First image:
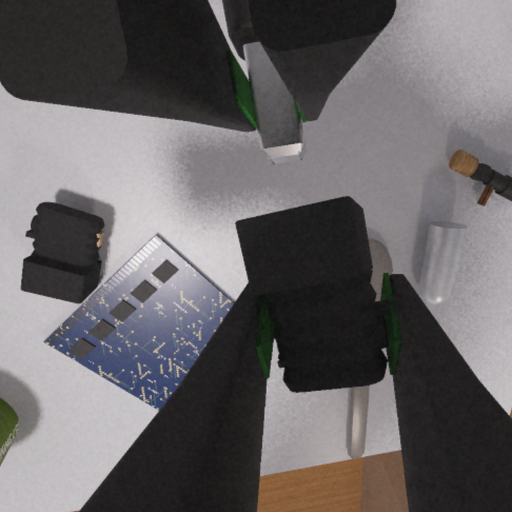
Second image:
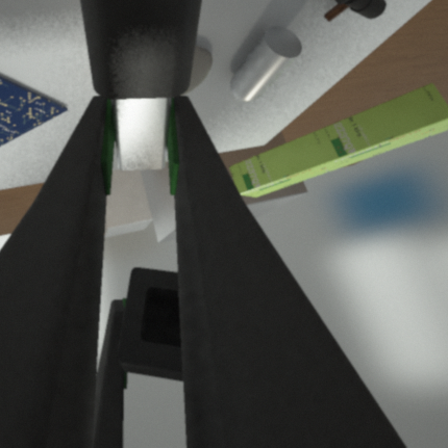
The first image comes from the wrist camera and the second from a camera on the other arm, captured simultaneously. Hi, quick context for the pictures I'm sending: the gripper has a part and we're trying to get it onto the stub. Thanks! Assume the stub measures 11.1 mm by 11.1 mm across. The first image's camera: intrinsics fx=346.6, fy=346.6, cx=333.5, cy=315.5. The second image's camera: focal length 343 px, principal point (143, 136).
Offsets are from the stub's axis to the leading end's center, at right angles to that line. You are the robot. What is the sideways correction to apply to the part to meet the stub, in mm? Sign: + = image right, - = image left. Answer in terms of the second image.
-8.9 mm
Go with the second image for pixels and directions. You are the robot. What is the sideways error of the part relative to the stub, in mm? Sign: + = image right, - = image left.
+8.9 mm
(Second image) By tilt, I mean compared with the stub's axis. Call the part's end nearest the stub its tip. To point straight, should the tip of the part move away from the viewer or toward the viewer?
toward
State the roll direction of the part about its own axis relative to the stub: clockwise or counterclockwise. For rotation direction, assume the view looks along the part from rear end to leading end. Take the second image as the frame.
counterclockwise
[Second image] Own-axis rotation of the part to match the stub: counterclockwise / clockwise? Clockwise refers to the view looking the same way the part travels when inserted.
clockwise
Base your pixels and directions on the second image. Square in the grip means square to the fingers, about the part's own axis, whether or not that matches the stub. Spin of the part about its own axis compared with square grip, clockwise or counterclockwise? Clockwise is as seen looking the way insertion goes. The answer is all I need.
counterclockwise
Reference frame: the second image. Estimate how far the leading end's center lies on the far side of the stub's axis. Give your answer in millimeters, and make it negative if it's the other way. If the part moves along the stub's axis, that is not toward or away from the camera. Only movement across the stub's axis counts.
-31.6
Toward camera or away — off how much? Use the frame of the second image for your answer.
31.6 mm toward the camera.
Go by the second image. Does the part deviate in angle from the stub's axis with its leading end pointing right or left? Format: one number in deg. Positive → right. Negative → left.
-3
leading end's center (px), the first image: (305, 213)
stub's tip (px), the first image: (286, 159)
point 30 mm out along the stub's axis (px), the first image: (304, 270)
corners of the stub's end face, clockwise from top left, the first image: (268, 158), (300, 153), (302, 160), (273, 164)
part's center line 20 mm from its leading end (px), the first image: (325, 316)
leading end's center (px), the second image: (168, 315)
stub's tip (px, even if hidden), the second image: (140, 155)
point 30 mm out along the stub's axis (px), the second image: (141, 211)
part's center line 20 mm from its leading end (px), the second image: (167, 337)
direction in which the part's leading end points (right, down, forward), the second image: [-0.04, -0.67, -0.74]
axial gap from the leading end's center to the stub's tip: 16.8 mm
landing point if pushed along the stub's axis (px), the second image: (173, 295)
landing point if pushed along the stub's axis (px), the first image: (289, 115)
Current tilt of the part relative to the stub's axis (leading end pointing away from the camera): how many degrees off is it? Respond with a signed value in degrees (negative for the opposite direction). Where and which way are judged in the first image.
3
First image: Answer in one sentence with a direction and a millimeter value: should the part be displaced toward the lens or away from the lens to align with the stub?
It should be displaced 32.7 mm away from the lens.
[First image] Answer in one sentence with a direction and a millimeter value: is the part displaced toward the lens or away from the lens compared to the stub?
It is displaced 32.7 mm toward the lens.
